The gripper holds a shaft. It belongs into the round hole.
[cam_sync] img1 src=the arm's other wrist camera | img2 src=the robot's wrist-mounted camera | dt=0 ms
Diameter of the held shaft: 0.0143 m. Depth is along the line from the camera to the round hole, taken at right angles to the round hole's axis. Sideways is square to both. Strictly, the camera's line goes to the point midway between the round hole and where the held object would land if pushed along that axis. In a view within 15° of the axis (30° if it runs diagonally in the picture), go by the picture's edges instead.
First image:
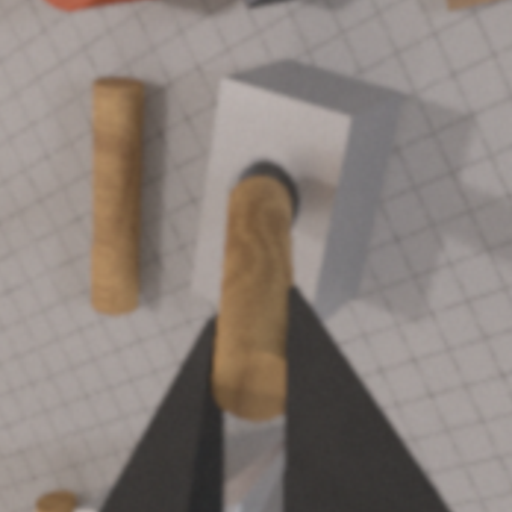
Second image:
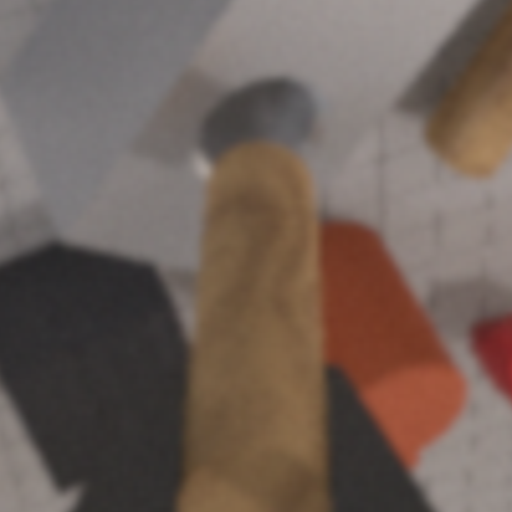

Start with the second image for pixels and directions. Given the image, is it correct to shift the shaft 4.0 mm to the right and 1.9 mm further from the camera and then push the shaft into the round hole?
Not yet. Swing the shaft's tail end 12 deg to the right and 27 deg further from the camera, pivoting on its leading end. Then make that move, and guide it straight in.
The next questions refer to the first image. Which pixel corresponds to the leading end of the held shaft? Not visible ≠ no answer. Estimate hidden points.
(258, 205)
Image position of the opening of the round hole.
(264, 197)
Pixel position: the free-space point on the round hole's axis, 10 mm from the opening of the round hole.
(244, 208)
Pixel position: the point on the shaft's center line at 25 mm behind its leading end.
(258, 258)
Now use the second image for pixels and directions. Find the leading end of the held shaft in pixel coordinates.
(259, 192)
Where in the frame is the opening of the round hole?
(261, 133)
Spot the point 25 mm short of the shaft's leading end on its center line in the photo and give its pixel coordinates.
(258, 285)
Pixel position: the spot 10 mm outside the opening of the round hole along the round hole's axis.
(289, 183)
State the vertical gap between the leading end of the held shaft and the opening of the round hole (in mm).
10.4
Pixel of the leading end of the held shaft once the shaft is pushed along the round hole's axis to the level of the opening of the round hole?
(231, 139)
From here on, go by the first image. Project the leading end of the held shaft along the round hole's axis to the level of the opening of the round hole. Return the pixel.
(280, 193)
